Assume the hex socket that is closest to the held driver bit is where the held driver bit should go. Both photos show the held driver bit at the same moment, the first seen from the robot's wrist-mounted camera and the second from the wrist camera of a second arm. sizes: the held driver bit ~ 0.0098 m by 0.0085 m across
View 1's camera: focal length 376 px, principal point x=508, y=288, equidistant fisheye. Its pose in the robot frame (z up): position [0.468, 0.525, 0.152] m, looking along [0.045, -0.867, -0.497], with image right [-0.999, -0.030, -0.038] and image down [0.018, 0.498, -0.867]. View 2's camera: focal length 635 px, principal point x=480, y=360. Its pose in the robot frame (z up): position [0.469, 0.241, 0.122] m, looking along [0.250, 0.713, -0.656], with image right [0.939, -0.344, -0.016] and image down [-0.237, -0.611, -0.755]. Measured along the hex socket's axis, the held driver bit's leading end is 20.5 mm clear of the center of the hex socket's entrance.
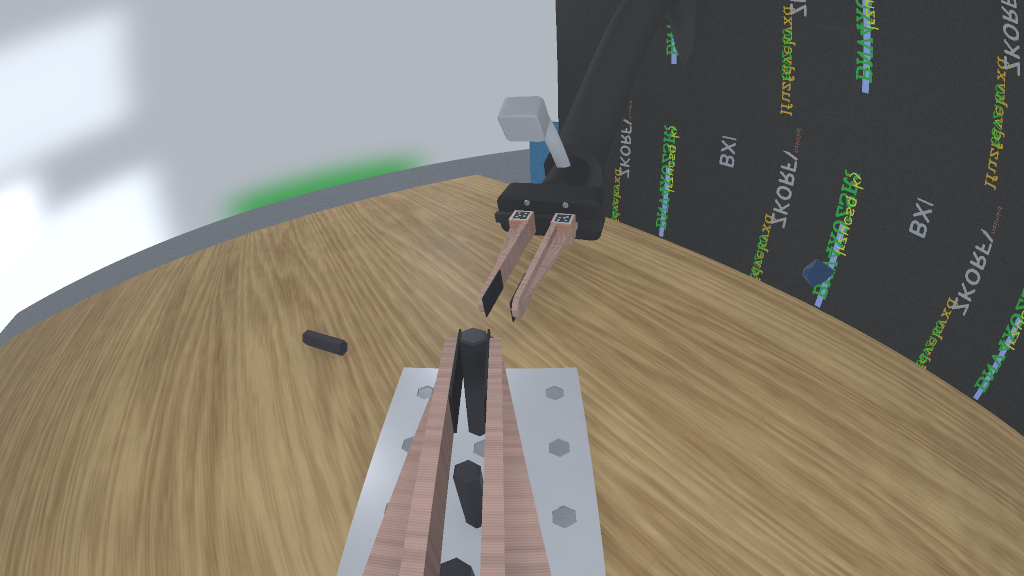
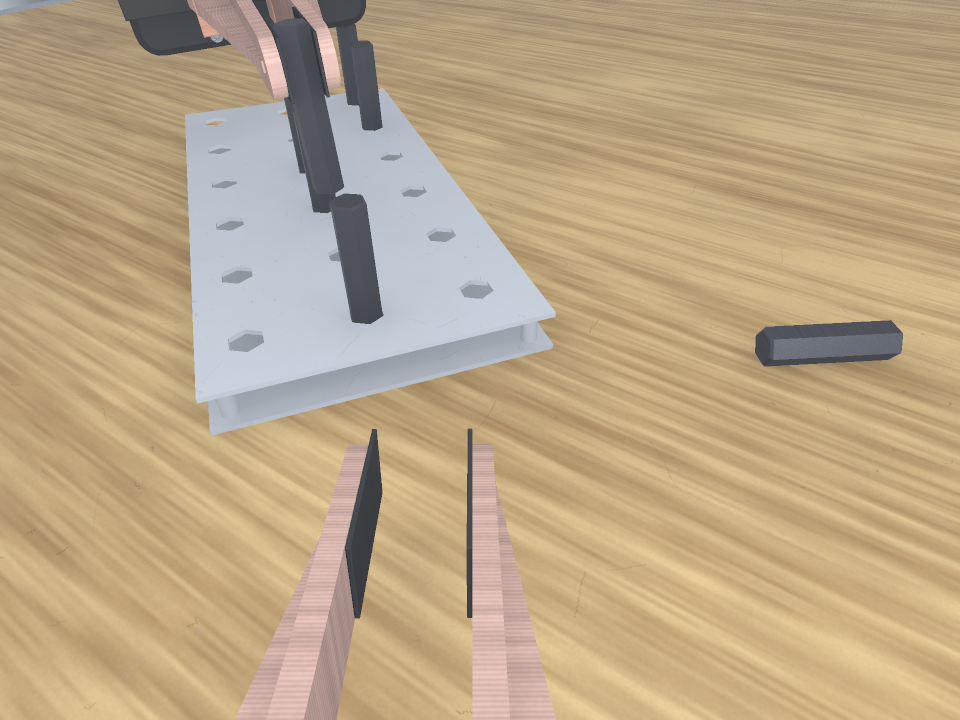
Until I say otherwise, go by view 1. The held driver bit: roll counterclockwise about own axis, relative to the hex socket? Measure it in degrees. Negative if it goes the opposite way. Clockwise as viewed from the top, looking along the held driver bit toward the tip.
7

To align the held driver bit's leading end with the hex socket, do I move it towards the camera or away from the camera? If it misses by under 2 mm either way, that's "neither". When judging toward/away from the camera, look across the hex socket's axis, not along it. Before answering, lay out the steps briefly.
View 1: tip at x=479, y=427, hex socket at x=484, y=448
View 2: tip at x=329, y=189, hex socket at x=343, y=253
Let g be the gap along the axis, d the offset away from view 1's camera, and s the offset to the right in view 1
s ≈ -0.7 mm
In view 1 it looks 8.4 mm out along the axis: 0.59 g + 0.81 d = 8.4
In view 2 it looks 20.0 mm out along the axis: 0.86 g - 0.49 d - 0.15 s = 20.0
Solving: g = 20.5 mm, d = -4.6 mm
=> Away

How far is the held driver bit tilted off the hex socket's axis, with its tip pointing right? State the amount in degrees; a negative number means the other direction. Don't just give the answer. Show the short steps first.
Tip at x=479, y=427
30 mm back along its center line: x=475, y=373
If it were straight, that would be at x=471, y=373
The difference has a component of 3.7 px right
At about 2.88 px/mm, that's 3.7 / 2.88 = 1.3 mm
Its top leans asin(1.3 / 30) = 2° that way, so its tip points left
=> -2
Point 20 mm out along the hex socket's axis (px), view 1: x=480, y=419
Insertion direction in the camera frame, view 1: [0.04, 0.87, 0.50]
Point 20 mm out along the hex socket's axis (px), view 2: x=332, y=196
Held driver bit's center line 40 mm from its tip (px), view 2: x=296, y=50
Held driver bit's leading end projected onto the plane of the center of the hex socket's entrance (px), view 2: x=339, y=247
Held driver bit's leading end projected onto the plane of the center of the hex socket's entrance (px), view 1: x=483, y=456

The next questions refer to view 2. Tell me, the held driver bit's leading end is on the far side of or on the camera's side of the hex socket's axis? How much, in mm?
Far side, 4.6 mm

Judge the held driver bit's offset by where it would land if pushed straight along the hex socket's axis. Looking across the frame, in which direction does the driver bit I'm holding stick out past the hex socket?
To the left.

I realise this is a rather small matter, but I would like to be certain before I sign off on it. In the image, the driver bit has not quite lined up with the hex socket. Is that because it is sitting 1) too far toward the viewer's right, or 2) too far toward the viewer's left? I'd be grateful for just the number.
2
